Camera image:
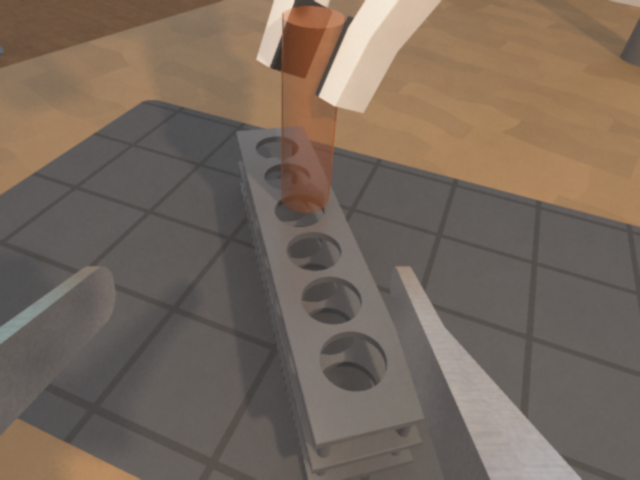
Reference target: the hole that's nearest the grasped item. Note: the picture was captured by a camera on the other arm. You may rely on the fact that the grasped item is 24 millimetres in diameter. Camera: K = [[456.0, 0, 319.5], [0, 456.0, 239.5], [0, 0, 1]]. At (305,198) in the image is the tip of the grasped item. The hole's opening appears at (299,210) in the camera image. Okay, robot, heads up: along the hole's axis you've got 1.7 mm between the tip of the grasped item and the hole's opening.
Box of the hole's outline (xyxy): [274, 194, 324, 227]
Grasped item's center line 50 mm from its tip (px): (309,108)
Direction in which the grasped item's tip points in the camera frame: [-0.06, 0.72, 0.69]
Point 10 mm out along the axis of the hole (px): (300,194)
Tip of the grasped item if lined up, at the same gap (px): (299,207)
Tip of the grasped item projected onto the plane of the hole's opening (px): (304,201)
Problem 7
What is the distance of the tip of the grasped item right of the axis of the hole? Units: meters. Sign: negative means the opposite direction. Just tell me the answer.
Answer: +0.0025
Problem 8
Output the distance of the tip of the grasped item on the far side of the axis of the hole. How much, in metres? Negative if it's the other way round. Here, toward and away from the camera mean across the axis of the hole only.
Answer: +0.0071
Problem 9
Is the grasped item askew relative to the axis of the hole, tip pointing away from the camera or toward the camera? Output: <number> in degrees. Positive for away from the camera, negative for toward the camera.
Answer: 0
